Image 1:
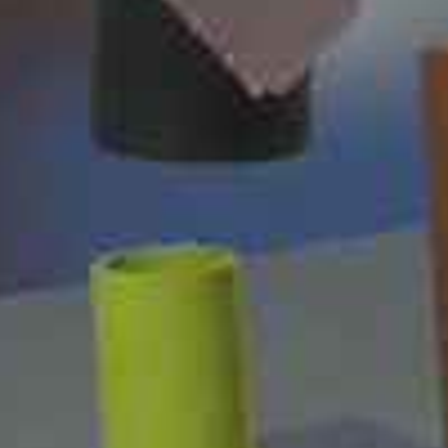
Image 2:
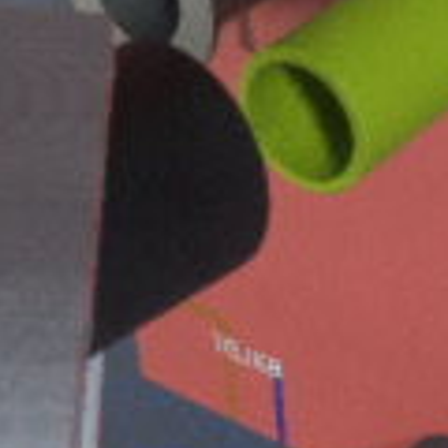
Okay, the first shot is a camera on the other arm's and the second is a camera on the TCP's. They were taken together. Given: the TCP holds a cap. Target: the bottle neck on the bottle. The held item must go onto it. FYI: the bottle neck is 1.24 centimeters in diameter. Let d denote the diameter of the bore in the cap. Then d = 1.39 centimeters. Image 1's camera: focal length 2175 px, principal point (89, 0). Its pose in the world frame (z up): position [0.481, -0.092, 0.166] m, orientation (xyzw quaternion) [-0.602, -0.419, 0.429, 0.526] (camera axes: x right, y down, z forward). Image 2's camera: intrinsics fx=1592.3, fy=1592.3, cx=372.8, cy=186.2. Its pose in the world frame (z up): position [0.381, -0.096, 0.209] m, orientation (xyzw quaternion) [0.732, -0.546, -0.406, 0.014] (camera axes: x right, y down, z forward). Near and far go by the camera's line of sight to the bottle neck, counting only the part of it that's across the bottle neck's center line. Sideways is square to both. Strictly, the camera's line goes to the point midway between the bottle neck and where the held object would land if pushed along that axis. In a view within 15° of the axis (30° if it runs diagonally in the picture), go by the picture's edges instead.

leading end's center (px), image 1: (199, 144)
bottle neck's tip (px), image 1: (163, 259)
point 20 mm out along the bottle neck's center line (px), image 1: (146, 20)
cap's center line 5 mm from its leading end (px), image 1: (200, 84)
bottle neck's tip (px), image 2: (299, 122)
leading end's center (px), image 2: (180, 156)
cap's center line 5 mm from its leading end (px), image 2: (128, 183)
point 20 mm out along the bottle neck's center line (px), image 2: (116, 253)
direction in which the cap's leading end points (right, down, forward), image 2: [0.64, -0.39, 0.67]
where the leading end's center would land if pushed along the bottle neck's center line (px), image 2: (260, 101)
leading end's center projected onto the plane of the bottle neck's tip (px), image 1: (207, 254)
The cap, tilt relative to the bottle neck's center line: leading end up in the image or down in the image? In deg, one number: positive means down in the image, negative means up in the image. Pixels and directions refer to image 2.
6
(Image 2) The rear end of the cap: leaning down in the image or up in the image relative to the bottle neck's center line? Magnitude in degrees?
up, 6°
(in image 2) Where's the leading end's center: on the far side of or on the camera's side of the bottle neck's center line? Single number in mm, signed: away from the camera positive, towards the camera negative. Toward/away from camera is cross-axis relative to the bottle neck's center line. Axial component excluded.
2
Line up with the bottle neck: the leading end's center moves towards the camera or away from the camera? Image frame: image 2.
towards
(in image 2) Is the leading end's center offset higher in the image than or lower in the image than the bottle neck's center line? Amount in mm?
higher, 3 mm
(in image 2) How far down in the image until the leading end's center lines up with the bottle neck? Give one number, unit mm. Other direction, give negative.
3
